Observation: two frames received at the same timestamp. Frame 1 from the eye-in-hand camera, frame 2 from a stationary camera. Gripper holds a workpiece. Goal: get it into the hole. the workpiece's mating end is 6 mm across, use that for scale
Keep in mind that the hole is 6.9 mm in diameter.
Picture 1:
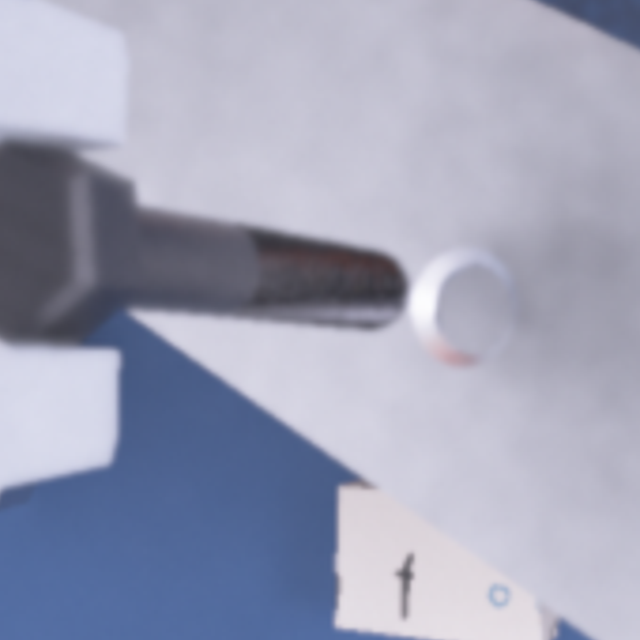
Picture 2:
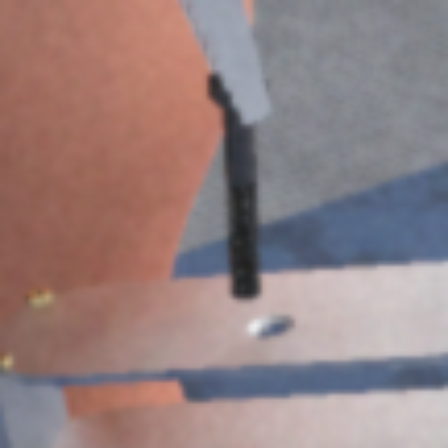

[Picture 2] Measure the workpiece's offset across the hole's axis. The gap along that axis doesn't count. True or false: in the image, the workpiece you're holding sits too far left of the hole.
True
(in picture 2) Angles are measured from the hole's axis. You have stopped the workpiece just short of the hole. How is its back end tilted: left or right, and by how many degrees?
Right, 8°
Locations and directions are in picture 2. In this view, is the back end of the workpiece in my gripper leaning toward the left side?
No
